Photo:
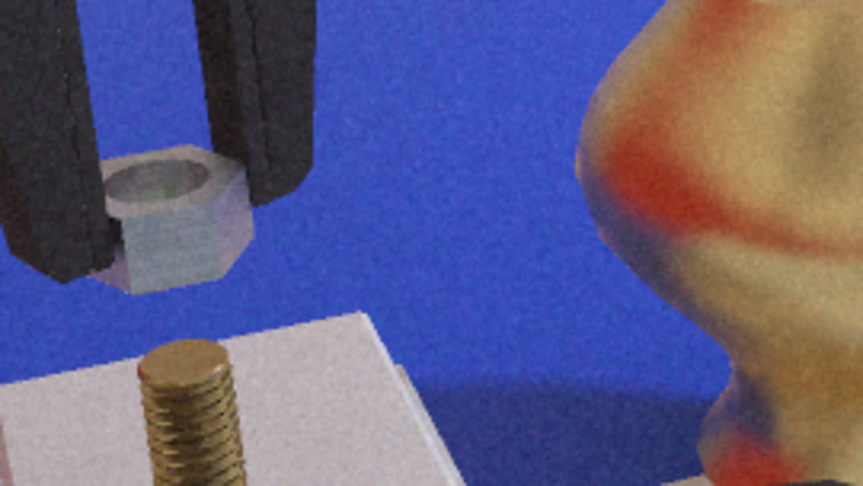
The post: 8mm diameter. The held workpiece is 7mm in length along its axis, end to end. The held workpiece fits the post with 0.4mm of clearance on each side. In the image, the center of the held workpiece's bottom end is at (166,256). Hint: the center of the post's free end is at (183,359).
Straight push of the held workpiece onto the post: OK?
Yes. It's lined up and straight, so push it straight on.
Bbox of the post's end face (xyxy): [137, 337, 229, 381]
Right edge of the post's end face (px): (228,351)
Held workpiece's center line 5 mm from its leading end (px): (158,200)
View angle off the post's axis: 63°
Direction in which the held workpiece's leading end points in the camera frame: [0.08, 0.94, 0.32]
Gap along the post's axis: 9 mm
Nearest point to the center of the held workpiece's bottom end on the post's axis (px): (168,256)
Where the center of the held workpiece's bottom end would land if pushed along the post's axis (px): (181,359)
